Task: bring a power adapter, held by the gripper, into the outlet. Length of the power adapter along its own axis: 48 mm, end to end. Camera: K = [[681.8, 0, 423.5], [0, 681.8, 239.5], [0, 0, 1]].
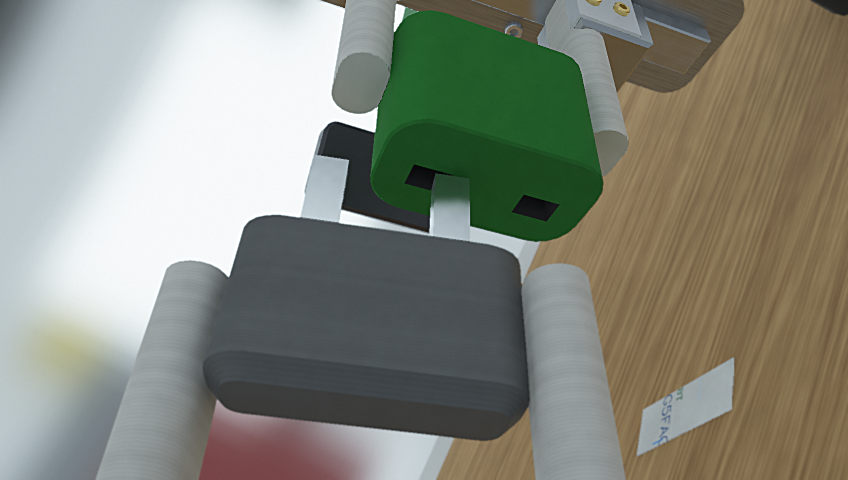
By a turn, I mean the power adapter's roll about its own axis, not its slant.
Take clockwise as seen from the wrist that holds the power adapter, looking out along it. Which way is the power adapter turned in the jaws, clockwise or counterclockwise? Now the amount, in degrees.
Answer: 9.6° clockwise
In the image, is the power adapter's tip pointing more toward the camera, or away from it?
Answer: away
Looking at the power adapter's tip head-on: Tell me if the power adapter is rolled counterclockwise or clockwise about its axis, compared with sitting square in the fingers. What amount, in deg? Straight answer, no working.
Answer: 9.6° counterclockwise
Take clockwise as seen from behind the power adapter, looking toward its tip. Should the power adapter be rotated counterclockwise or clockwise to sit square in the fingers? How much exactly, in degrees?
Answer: 9.6° counterclockwise
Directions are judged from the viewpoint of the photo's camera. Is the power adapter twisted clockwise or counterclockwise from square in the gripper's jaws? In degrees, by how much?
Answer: 9.6° clockwise
